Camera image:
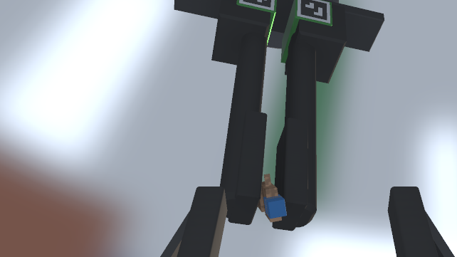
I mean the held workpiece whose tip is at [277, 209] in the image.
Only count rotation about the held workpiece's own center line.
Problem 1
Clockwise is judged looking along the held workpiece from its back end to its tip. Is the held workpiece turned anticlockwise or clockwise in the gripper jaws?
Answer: clockwise
